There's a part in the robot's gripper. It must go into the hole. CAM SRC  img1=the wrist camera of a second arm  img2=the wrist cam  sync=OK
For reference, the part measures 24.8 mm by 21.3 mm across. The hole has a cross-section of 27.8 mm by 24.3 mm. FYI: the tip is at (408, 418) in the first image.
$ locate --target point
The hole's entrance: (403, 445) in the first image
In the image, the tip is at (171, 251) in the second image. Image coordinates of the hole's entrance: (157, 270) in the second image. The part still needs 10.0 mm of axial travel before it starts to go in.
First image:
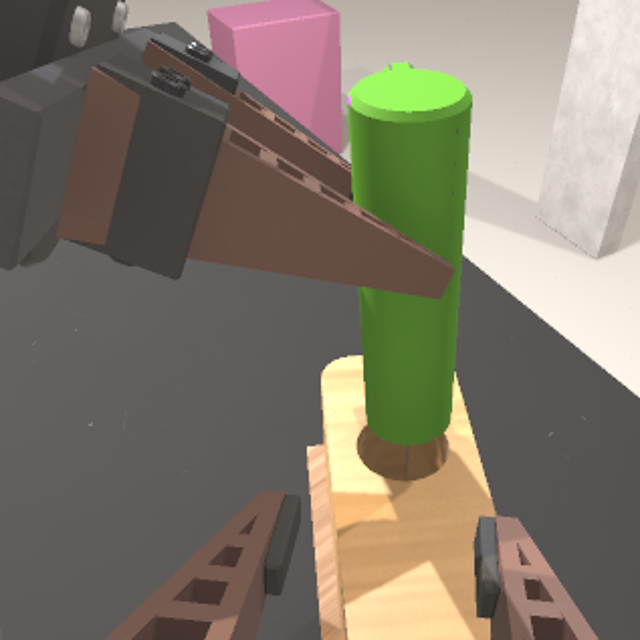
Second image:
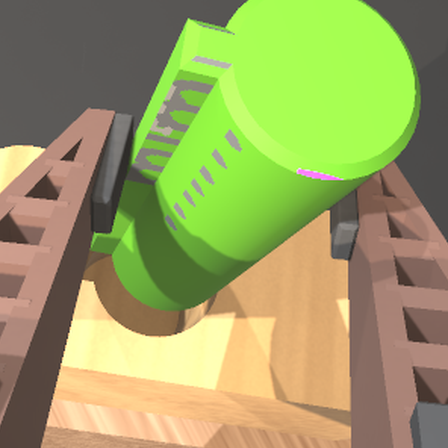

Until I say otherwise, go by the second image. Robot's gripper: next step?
Swing the part's back end 3° toward the top of the picture, pivoting on its tip. Then guide it straight in.
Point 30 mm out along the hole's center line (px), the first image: (409, 355)
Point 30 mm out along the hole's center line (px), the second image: (199, 222)
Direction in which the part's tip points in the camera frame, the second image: [-0.28, 0.39, 0.88]
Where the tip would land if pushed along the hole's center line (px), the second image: (158, 265)
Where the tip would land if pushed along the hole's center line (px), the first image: (406, 445)
